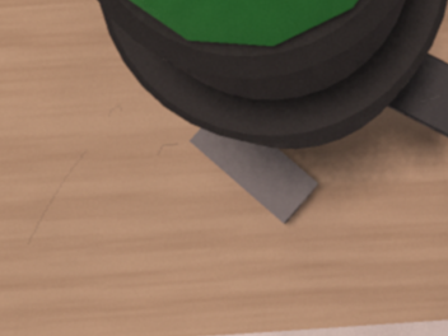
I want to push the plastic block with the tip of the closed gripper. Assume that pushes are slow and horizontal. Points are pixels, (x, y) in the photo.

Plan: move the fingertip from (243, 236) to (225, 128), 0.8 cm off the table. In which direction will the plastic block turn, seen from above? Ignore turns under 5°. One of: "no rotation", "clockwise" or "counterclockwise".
clockwise
